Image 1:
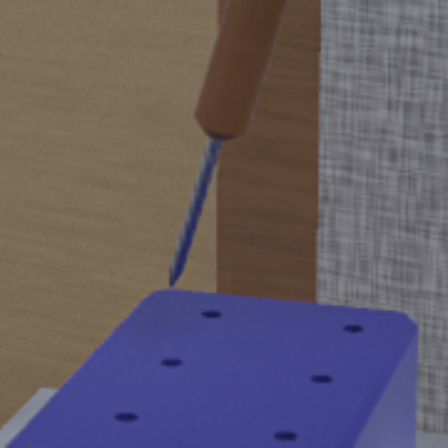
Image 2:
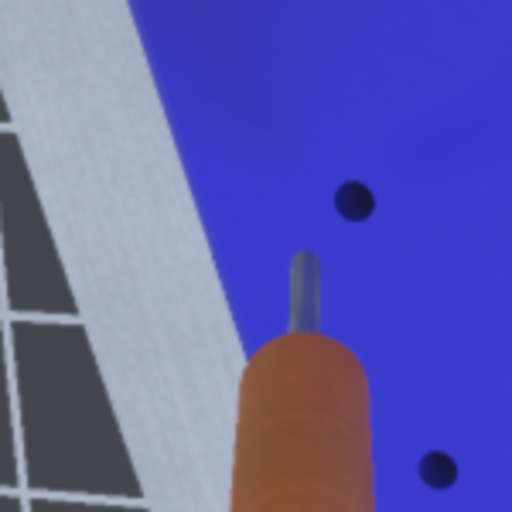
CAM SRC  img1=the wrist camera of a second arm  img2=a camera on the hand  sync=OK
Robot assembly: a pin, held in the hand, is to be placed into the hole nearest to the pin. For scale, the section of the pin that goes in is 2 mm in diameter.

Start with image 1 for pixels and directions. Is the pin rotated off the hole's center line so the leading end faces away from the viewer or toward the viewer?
Away

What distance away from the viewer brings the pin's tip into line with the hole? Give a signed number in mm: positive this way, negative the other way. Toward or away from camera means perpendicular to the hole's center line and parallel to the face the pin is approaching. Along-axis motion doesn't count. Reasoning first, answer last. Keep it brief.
Image 1: leading end at [170, 287], hole at [171, 362]
Image 2: leading end at [306, 250], hole at [354, 201]
Let g be the gap along the axis, d the offset away from image 1's camera, and s the offset to the right in image 1
s ≈ -0.1 mm
In image 1 it looks 10.2 mm out along the axis: 0.94 g + 0.35 d = 10.2
In image 2 it looks 0.1 mm across the axis (down is positive): -0.98 d + 0.21 s = 0.1
Solving: g = 10.9 mm, d = -0.1 mm
Final answer: 0.1

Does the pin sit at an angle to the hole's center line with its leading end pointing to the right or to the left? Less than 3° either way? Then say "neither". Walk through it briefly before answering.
Leading end at [170, 287]
30 mm back along its center line: [229, 96]
If it were straight, that would be at [170, 75]
The difference has a component of 57.9 px to the right
At about 7.45 px/mm, that's 57.9 / 7.45 = 7.8 mm
Its rear end leans asin(7.8 / 30) = 15° that way, so its leading end points to the left
Final answer: Left
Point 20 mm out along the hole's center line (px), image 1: [171, 224]
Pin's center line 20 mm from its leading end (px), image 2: [304, 355]
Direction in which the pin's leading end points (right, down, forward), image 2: [0.02, -0.42, 0.91]
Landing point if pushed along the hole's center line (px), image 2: [354, 203]
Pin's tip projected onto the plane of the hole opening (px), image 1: [171, 362]
